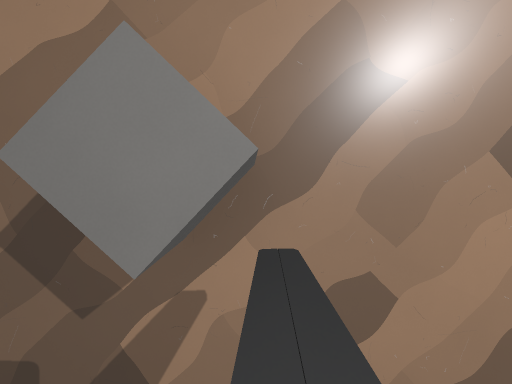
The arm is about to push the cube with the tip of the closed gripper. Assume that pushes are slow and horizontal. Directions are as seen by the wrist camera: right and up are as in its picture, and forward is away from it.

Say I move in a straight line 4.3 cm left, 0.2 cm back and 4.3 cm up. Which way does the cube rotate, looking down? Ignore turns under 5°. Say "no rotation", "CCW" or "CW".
CCW

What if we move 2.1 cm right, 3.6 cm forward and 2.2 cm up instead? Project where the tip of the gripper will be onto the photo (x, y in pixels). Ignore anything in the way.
(312, 189)
